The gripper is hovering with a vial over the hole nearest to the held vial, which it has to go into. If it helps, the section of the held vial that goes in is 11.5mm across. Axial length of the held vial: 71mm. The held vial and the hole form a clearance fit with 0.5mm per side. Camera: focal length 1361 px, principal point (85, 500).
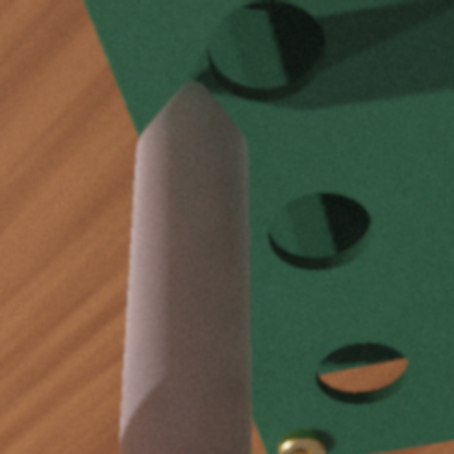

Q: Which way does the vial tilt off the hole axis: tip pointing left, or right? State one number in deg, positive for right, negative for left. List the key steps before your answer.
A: Tip at (193, 92)
50 mm back along its center line: (185, 452)
If it were straight, that would be at (187, 452)
The difference has a component of 1.9 px left
At about 11.58 px/mm, that's 1.9 / 11.58 = 0.2 mm
Its rear end leans asin(0.2 / 50) = 0° that way
Answer: 0
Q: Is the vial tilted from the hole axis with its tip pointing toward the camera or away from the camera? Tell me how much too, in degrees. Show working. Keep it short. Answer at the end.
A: If it were straight, the vial would be seen about 37° from end-on
It's seen about 37° from end-on
Its rear end leans 37 - 37 = 0°
Answer: 0°
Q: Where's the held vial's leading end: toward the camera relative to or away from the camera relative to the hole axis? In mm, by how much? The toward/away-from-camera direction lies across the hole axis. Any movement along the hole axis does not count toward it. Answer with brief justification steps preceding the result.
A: Tip at (193, 92), hole at (266, 52)
Gap along the axis ≈ 1.5 mm
Pushed straight in, it lands at (193, 83)
Its miss has a component of 27.4 px away from the camera
Scale that way ≈ 7.9 px/mm
Offset = 27.4 / 7.9 = 3.5 mm
Answer: Away, 3.5 mm
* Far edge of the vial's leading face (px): (193, 103)
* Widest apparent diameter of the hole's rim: 119 px
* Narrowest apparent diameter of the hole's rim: 100 px
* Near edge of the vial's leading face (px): (192, 80)
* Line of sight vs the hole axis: 35°
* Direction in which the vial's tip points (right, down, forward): [0.06, -0.80, 0.59]
